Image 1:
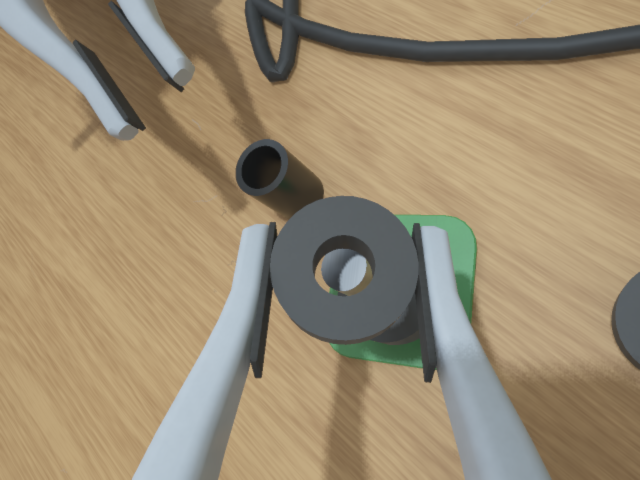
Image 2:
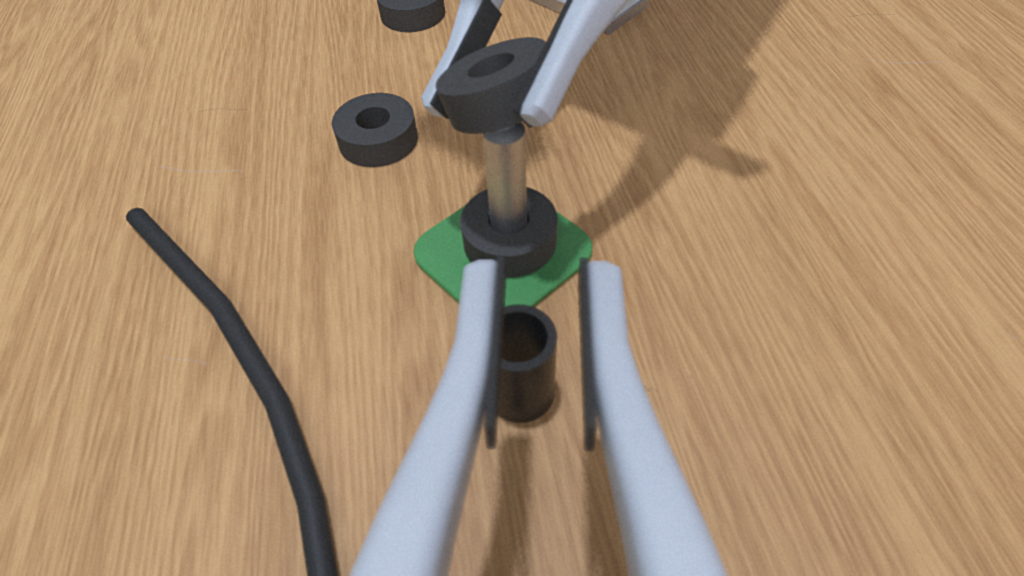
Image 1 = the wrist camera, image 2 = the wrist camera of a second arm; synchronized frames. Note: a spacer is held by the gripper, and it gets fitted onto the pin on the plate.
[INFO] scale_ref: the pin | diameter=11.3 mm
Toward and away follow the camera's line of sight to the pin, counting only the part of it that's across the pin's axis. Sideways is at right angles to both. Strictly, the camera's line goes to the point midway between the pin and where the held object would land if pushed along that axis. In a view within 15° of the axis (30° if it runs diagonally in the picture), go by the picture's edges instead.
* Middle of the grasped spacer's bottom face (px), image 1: (343, 276)
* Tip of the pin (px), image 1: (343, 267)
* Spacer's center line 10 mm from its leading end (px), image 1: (343, 266)
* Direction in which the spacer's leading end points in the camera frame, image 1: [0.04, 0.26, 0.96]
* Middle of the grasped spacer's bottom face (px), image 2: (504, 103)
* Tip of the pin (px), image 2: (503, 130)
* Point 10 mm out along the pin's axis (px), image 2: (501, 98)
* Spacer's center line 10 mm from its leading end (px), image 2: (491, 67)
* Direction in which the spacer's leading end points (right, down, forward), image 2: [0.32, 0.73, 0.61]
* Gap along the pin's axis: 5.5 mm
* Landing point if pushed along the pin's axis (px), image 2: (505, 120)
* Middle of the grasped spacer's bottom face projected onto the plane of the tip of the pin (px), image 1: (352, 280)
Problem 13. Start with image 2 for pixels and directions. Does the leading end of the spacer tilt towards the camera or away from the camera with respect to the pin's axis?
Towards
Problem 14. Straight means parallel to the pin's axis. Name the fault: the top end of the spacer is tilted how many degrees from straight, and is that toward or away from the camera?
14 degrees away from the camera
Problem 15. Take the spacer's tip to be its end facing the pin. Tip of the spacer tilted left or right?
Right
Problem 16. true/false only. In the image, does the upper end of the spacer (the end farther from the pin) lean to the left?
true
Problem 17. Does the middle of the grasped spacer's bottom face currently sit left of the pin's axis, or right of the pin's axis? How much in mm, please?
Right, 0.6 mm
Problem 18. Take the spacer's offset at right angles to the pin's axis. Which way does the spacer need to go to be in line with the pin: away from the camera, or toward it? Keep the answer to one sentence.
It needs to go toward the camera.
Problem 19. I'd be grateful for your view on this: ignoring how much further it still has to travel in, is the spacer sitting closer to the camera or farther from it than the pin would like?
farther
